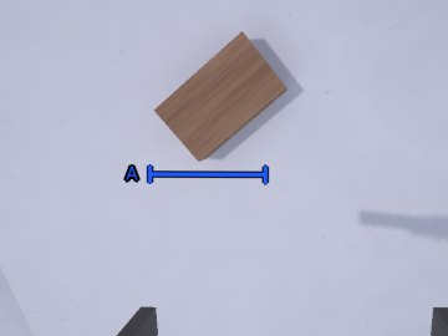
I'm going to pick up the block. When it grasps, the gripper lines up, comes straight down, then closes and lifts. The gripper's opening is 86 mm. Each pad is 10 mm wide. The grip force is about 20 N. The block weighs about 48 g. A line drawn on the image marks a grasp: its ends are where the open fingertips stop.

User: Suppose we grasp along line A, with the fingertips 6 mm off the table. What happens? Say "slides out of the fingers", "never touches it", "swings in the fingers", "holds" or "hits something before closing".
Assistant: never touches it
